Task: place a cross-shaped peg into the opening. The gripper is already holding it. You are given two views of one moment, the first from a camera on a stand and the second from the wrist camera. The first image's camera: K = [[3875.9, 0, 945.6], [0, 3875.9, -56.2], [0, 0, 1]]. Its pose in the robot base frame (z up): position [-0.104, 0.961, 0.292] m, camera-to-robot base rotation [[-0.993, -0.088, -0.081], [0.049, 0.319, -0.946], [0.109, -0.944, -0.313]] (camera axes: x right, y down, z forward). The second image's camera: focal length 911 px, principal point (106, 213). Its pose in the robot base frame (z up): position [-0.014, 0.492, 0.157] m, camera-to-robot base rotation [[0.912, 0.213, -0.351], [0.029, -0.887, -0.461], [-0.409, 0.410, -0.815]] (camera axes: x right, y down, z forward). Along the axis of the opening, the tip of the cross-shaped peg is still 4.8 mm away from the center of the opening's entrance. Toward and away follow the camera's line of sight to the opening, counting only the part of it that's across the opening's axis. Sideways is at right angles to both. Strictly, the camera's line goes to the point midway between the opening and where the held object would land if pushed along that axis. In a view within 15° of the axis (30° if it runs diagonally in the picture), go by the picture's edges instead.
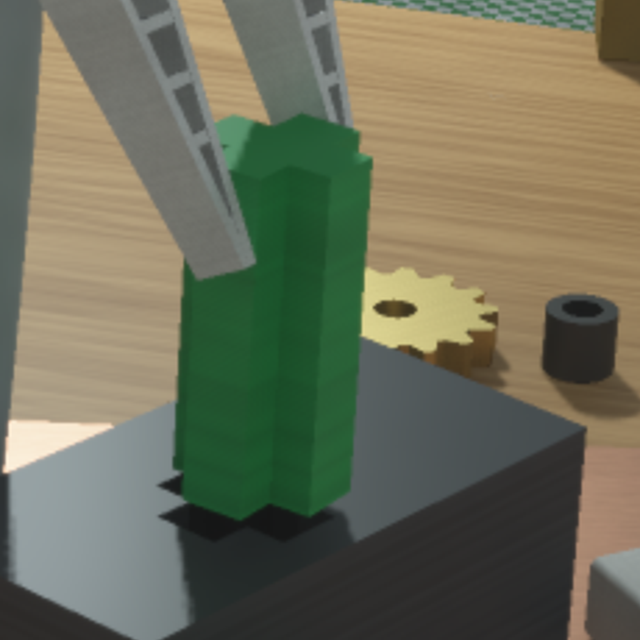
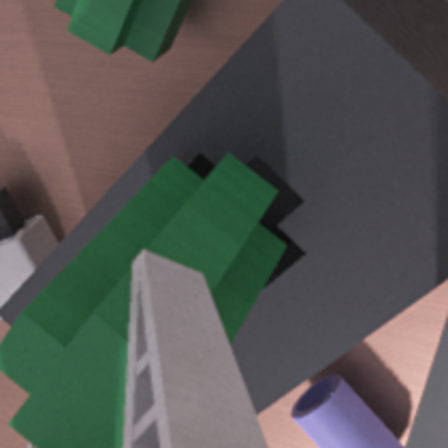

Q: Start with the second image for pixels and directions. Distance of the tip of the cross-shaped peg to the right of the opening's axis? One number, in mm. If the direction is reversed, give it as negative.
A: -3.0

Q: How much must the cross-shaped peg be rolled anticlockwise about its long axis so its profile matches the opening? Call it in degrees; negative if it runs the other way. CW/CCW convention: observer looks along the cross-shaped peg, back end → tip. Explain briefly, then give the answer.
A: Across its tip, its midline runs from (157, 177) to (269, 265)
Matched to the opening, that would run from (161, 172) to (264, 270)
So it's rolled about 7° anticlockwise
Final answer: -7

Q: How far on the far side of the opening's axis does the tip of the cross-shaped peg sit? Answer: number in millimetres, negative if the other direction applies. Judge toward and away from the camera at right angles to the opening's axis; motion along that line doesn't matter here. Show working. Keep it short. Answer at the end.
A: The second image: tip at (213, 221), opening at (232, 222)
The first image: tip at (261, 480), opening at (245, 501)
Let g be the gap along the axis, d the offset away from the second image's camera, and s the offset to the right in the second image
s ≈ -3.0 mm
In the second image it looks 1.9 mm out along the axis: 0.51 g + 0.86 d + 0.01 s = 1.9
In the first image it looks 3.3 mm out along the axis: 0.89 g + 0.39 d + 0.24 s = 3.3
Solving: g = 4.8 mm, d = -0.6 mm
Final answer: -0.6
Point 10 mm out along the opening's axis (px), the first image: (248, 443)
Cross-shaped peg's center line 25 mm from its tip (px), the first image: (270, 332)
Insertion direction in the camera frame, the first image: [-0.11, 0.94, 0.31]
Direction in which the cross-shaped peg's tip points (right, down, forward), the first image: [-0.11, 0.94, 0.31]
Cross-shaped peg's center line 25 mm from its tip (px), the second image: (163, 286)
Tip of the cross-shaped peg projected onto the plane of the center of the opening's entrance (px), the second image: (221, 210)
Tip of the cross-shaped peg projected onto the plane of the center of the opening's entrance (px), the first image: (259, 507)
